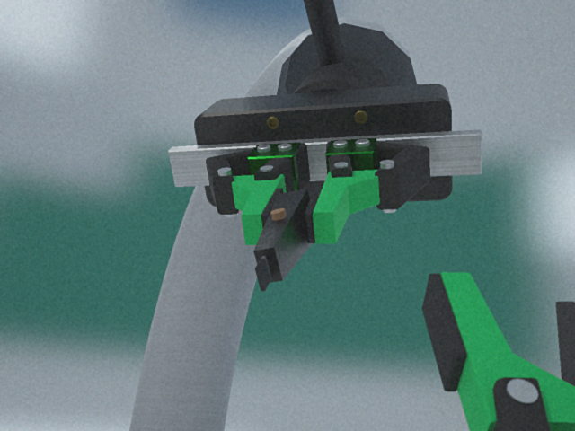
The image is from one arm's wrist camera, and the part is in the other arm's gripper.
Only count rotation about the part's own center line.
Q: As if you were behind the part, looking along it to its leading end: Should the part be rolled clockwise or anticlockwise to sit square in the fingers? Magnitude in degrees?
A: anticlockwise, 8.5 degrees

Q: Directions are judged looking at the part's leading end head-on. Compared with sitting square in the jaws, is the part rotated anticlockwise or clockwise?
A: anticlockwise
